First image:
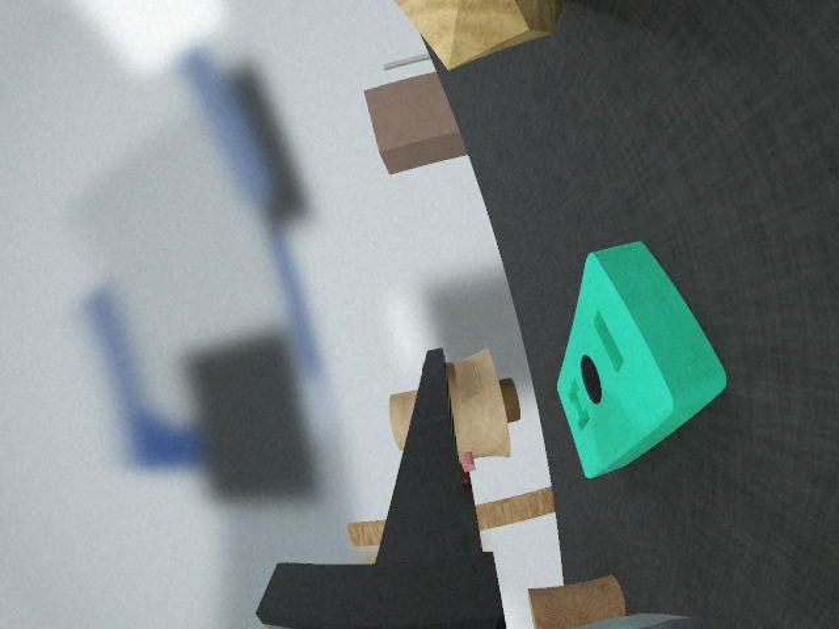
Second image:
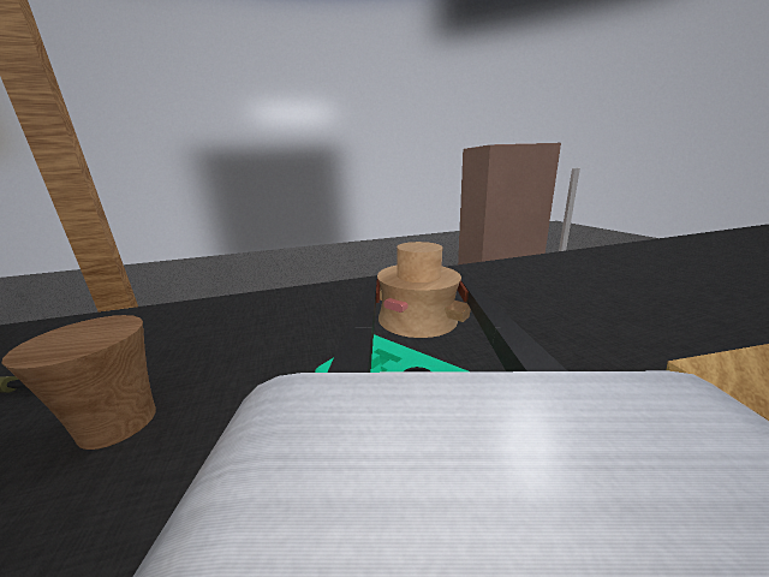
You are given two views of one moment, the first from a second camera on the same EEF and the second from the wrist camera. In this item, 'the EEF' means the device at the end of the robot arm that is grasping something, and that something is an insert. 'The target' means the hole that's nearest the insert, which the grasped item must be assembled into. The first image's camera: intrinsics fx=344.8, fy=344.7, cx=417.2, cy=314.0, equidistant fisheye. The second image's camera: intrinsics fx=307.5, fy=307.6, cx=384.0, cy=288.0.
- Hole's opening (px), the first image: (590,379)
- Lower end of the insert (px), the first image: (515,398)
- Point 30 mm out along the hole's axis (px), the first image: (514,402)
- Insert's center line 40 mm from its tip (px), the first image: (408,420)
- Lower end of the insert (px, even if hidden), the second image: (417,328)
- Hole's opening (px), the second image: (417,377)
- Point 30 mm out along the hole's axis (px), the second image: (417,329)
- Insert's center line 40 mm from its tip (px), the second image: (419,255)
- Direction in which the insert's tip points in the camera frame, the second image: [0.01, 0.93, 0.36]
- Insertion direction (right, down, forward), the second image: [0.04, 0.93, 0.36]
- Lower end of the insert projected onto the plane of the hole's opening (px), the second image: (417,374)
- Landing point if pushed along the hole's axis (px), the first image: (588,377)
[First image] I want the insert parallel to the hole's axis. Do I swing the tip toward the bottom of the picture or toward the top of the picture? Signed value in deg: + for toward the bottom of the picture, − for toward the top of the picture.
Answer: -2
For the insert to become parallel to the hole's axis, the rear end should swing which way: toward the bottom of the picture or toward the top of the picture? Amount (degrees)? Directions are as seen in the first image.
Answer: Down, 2 degrees
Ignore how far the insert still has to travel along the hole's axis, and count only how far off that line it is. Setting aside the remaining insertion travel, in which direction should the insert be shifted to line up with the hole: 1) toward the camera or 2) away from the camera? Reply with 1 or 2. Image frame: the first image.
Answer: 1
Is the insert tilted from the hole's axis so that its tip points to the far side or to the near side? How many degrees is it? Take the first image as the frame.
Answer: Far side, 1 degree
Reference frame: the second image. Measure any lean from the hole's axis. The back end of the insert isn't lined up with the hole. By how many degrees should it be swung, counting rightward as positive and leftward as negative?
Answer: -2°
